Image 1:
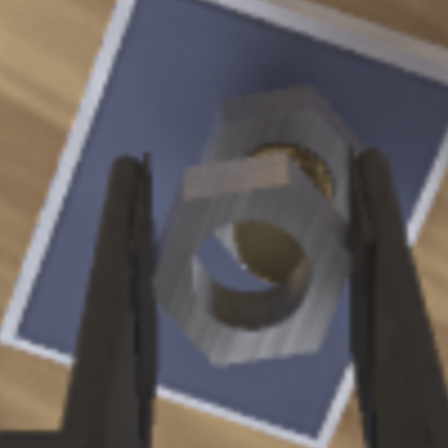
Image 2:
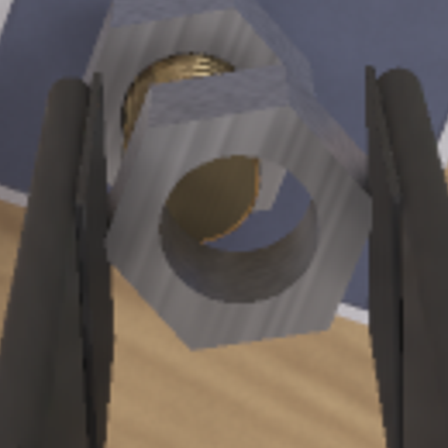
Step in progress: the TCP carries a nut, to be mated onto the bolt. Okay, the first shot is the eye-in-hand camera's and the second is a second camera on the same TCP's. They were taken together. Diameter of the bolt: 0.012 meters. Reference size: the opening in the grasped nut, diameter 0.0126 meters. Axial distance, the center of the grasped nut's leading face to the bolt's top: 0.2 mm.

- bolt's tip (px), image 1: (285, 238)
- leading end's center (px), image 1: (250, 239)
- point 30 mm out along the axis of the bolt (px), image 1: (295, 359)
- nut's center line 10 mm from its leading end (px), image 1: (251, 275)
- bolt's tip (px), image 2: (190, 180)
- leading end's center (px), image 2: (237, 181)
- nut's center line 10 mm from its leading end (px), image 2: (239, 229)
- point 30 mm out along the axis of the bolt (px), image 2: (186, 341)
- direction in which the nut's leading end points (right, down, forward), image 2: [0.05, -0.27, 0.96]
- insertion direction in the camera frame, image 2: [0.05, -0.27, 0.96]
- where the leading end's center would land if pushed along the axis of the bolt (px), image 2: (237, 180)
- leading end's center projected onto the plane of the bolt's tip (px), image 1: (250, 238)
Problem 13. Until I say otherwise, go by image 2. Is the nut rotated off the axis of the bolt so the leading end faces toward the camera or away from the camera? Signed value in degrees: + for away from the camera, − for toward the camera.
0
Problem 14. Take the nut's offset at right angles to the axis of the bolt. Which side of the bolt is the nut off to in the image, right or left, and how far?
Right, 3.9 mm
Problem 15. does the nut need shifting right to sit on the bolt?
no
